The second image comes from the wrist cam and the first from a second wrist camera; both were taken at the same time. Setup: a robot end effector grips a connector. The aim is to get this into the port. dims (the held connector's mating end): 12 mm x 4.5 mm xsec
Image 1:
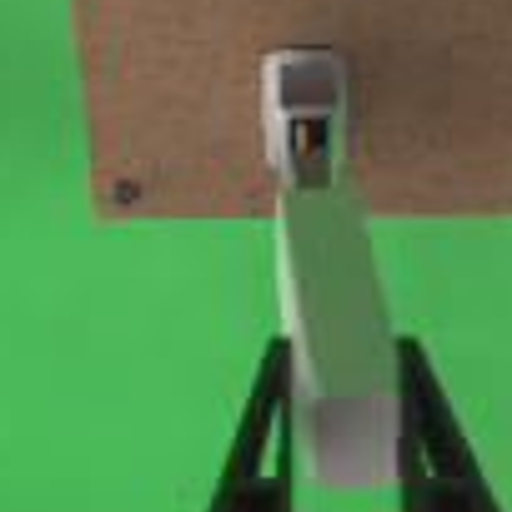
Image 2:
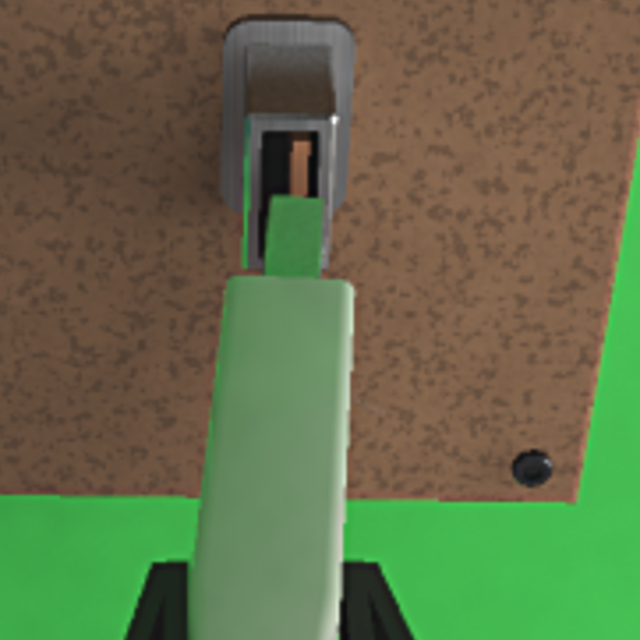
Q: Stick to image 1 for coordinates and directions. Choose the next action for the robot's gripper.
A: Tilt the connector's back end 3.8° left and 2.8° away from the camera, pivoting on its leading end. Shift the connector 0.6 mm away from the camera. Then slide it straight in.
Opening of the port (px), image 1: (307, 158)
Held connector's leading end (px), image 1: (306, 188)
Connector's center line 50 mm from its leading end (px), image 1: (353, 430)
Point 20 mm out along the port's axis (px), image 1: (312, 241)
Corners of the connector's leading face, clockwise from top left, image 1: (289, 148), (324, 146), (323, 227), (289, 229)
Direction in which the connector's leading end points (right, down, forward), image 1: [-0.09, -0.61, 0.79]
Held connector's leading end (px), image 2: (295, 257)
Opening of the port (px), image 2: (288, 197)
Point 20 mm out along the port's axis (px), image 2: (292, 330)
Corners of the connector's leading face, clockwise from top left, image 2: (269, 193), (326, 196), (319, 318), (266, 315)
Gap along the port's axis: 8.7 mm
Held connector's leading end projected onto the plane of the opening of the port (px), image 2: (293, 202)
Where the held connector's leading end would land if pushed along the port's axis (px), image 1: (304, 154)
